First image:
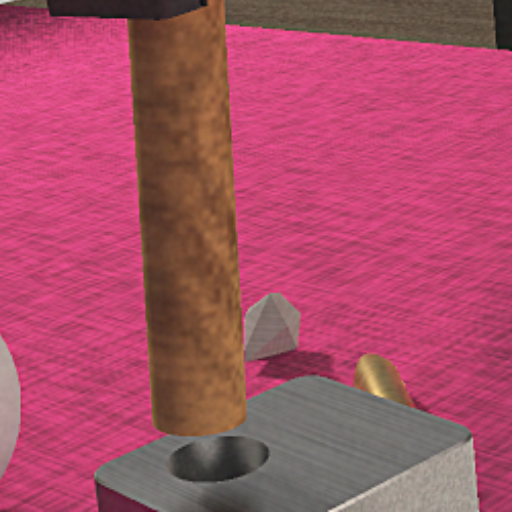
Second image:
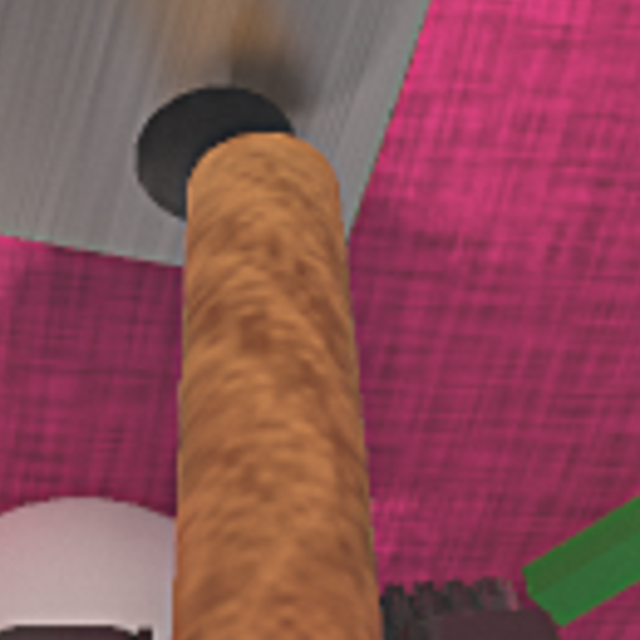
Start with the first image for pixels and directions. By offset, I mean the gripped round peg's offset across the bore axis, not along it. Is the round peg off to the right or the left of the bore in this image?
The left

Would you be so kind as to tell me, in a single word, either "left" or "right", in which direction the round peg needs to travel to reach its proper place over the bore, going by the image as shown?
right

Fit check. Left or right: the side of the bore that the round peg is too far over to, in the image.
Left

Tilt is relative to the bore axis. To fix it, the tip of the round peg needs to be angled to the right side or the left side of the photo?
It needs to be angled to the right side.

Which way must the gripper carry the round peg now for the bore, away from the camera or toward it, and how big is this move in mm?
Away from the camera, 3 mm.

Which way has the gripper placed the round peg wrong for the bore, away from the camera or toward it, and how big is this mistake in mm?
Toward the camera, 3 mm.

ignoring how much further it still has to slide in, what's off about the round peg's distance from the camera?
it's too close

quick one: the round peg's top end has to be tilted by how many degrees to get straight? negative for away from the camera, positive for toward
+4°
